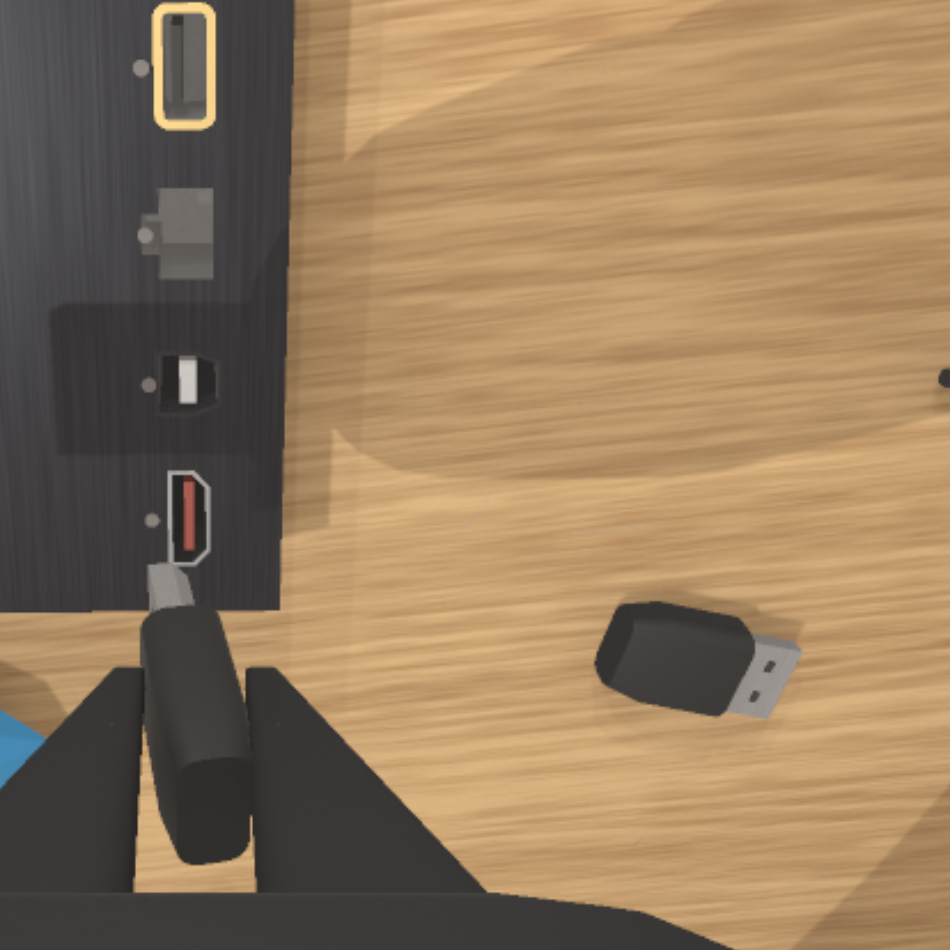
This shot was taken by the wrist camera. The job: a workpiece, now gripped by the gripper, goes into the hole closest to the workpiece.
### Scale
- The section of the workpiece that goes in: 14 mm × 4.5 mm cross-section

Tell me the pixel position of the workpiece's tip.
[167, 610]
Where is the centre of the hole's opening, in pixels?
[189, 519]
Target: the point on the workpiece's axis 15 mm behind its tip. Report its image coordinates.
[188, 703]
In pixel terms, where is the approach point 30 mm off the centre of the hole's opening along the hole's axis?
[188, 658]
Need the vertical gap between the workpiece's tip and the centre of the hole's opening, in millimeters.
27
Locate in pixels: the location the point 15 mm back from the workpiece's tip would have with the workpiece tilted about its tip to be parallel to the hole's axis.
[164, 699]
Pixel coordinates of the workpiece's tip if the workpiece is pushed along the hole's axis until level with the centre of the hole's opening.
[171, 490]
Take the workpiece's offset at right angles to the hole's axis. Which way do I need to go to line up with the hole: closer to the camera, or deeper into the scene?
Deeper into the scene.
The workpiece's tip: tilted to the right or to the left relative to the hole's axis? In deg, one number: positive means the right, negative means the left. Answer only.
-10
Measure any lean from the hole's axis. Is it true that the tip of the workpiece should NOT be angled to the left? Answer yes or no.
yes
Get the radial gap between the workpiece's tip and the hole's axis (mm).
5
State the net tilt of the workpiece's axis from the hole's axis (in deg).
10
